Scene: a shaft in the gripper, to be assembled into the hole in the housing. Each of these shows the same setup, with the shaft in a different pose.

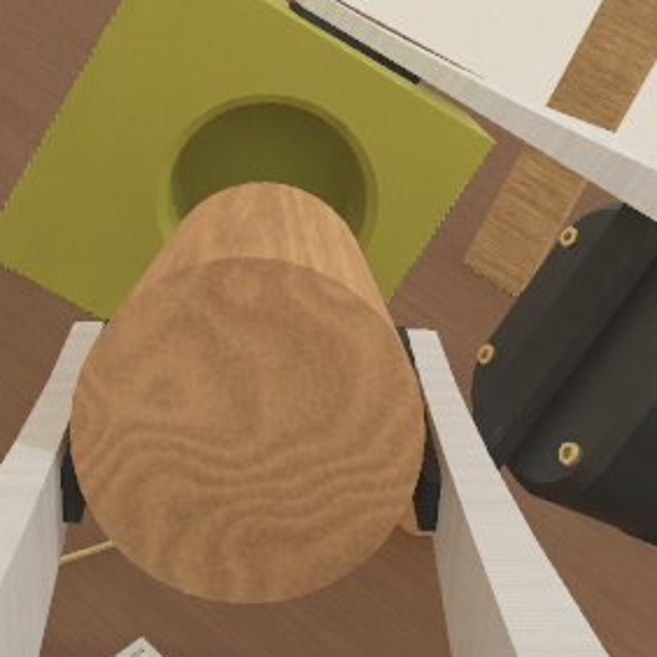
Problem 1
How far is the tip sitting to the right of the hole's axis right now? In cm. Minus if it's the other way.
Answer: -0.06

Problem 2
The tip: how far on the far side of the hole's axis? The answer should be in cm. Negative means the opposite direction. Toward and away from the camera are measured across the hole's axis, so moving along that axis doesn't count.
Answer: 0.65
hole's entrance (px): [267, 204]

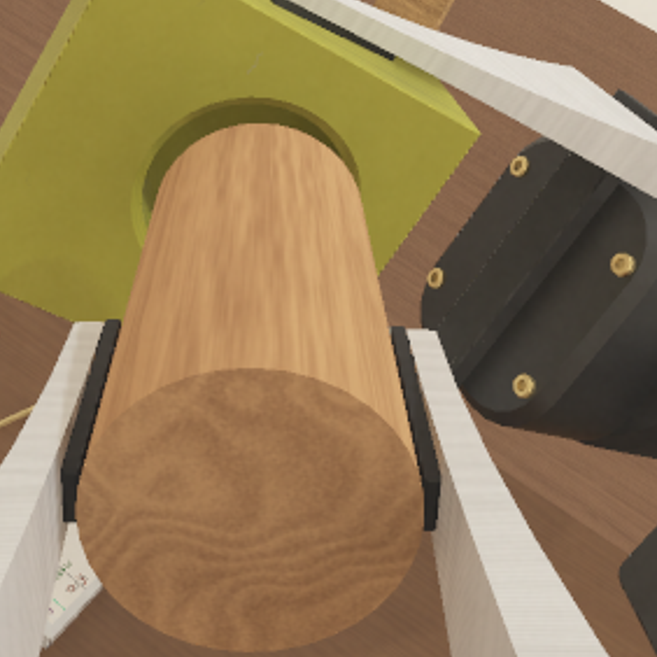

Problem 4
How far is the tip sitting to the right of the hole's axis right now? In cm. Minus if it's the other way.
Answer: 0.10

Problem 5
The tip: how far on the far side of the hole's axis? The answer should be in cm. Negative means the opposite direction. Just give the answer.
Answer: -0.45
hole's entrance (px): [247, 205]
